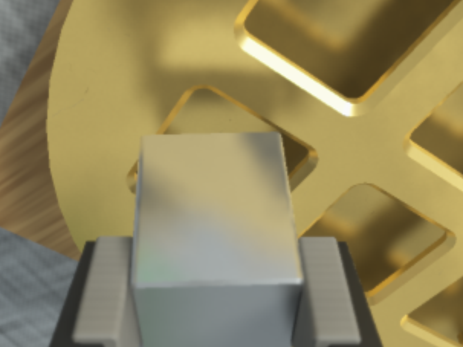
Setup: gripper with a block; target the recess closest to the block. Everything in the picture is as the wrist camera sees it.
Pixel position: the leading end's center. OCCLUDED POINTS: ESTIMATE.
[210, 181]

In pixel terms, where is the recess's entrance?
[219, 171]

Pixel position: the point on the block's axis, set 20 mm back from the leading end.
[213, 249]

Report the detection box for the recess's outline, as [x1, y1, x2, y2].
[128, 87, 316, 239]

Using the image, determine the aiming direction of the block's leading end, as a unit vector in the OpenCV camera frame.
[-0.03, -0.78, 0.63]

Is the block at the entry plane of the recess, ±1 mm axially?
No

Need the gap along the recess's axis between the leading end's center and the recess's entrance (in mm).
12 mm

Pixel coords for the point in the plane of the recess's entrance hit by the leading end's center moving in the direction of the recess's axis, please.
[212, 151]

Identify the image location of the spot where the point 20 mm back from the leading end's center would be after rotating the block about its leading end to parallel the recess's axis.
[207, 241]

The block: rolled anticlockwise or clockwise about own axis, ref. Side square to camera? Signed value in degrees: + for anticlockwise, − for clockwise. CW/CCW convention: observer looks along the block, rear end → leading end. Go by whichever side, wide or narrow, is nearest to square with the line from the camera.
-1.5

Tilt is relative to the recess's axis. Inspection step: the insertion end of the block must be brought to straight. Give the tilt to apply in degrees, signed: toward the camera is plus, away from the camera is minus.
-6.8°

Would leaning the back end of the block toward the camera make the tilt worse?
No

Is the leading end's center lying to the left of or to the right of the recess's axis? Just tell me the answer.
Left

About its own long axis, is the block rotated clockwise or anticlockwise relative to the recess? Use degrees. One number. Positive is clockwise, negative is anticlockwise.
-33.3

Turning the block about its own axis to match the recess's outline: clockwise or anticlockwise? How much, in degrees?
Clockwise, 33.3°

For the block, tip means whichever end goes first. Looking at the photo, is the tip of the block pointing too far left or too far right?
It's pointing too far left.

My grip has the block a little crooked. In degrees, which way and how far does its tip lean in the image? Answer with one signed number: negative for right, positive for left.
4.2°

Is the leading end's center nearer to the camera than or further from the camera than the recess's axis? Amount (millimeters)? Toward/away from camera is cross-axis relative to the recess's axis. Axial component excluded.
Nearer, 6 mm

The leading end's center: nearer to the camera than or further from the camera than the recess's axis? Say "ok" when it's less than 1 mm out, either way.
Nearer
